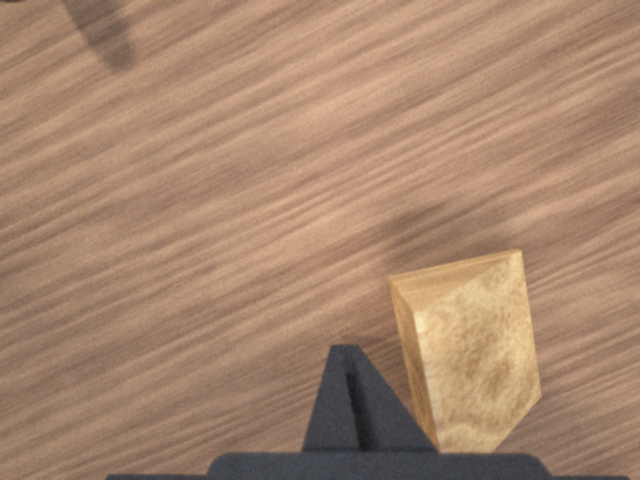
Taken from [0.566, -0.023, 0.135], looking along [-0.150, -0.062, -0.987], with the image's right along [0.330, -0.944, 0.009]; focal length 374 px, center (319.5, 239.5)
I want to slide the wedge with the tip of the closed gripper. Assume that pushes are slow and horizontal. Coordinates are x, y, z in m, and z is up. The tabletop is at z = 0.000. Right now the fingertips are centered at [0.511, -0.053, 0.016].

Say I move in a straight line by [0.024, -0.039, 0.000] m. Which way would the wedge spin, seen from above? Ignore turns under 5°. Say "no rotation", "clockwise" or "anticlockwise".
clockwise
